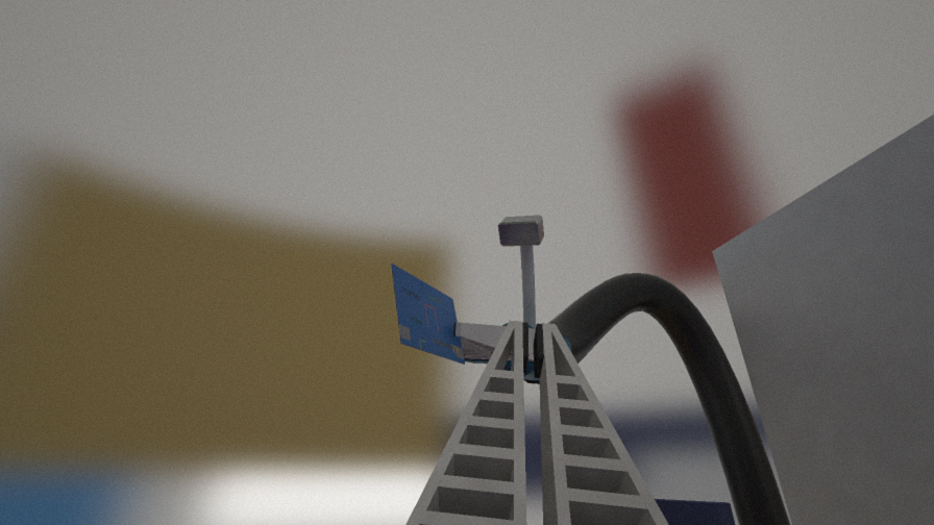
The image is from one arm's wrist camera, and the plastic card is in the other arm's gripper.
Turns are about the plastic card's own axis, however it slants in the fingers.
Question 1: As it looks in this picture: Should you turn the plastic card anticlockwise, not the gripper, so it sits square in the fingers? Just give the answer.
no

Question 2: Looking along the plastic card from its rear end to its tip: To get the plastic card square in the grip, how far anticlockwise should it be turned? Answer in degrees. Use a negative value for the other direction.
18

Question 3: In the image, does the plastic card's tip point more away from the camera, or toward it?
toward

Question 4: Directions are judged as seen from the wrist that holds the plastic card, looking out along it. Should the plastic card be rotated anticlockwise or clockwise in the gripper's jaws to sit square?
anticlockwise
